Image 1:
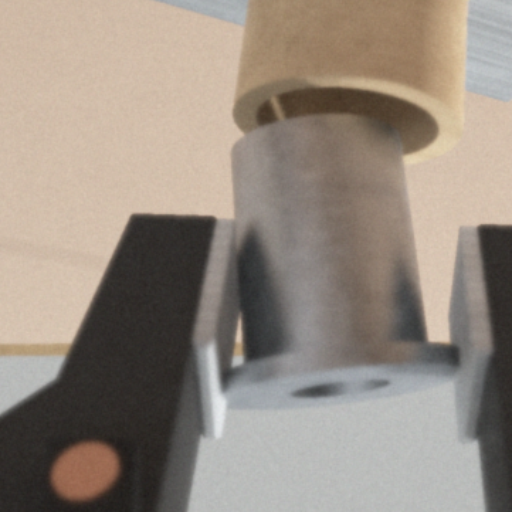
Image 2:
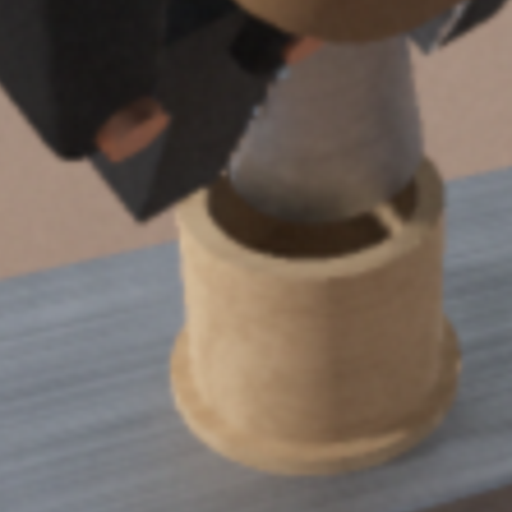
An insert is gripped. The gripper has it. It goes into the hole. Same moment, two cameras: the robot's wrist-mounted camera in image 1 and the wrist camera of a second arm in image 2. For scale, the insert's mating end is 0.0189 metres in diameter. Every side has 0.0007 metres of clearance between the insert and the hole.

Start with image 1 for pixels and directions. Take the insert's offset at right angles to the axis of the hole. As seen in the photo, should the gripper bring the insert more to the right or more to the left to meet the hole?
It should bring it more to the right.
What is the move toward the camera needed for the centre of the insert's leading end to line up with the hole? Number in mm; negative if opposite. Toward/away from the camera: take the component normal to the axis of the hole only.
+1.6
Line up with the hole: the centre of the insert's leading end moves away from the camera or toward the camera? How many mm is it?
1.6 mm toward
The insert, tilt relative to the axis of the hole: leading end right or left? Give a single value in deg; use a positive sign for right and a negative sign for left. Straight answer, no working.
-10.6
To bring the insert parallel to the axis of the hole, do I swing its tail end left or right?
Left
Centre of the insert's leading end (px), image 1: (316, 148)
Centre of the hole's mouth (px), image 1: (347, 126)
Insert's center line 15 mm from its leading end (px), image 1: (329, 281)
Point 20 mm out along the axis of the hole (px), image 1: (332, 306)
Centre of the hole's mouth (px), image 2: (312, 193)
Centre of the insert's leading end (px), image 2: (326, 152)
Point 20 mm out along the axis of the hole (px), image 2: (306, 13)
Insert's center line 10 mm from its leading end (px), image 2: (309, 74)
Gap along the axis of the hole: 2.4 mm
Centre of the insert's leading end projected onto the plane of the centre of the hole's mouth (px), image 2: (327, 172)
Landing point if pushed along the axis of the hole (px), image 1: (318, 129)
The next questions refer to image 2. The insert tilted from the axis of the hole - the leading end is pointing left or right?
Right
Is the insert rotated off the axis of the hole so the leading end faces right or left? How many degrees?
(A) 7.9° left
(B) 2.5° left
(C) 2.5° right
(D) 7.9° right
D
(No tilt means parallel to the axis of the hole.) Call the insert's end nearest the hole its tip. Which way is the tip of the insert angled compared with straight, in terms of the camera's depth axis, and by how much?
Away from the camera, 7.1°
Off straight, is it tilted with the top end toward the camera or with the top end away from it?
Top toward
